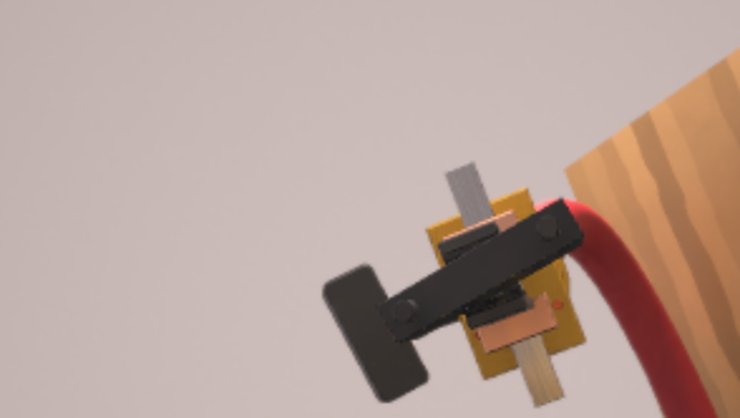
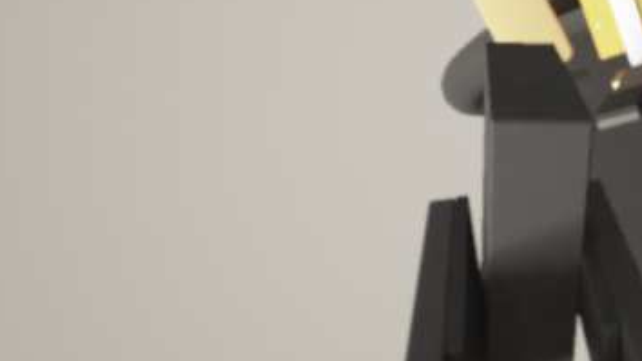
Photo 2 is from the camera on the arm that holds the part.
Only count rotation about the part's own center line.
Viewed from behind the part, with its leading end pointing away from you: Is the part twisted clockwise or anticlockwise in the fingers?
clockwise
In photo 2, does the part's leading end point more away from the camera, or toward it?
away
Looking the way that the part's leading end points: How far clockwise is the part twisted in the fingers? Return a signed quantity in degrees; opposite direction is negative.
9
